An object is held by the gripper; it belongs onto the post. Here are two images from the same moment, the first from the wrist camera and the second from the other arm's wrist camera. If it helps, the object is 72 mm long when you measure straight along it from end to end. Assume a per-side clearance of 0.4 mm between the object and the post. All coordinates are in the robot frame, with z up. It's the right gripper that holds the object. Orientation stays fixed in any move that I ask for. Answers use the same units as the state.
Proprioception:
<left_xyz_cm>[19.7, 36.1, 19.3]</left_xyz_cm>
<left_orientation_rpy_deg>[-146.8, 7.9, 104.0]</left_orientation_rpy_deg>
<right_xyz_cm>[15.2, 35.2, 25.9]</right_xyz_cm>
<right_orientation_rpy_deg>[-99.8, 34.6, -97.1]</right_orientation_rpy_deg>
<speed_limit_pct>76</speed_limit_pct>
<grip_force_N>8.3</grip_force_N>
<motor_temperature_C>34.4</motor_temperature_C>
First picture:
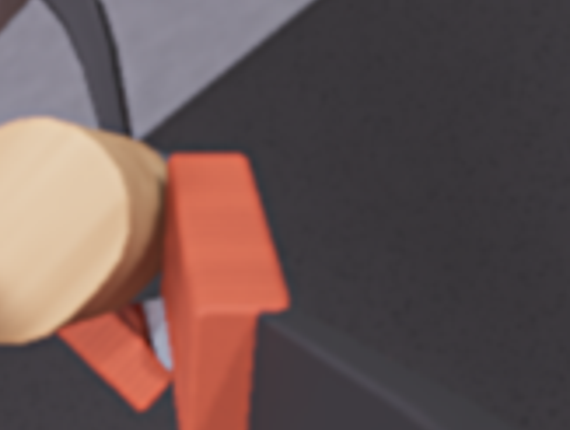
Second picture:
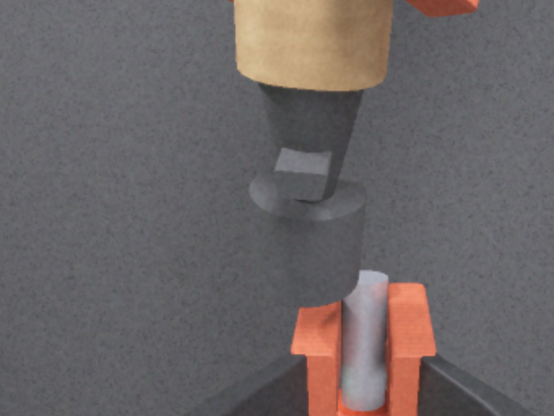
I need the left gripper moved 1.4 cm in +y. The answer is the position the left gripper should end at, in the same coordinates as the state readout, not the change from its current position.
[19.7, 37.5, 19.3]
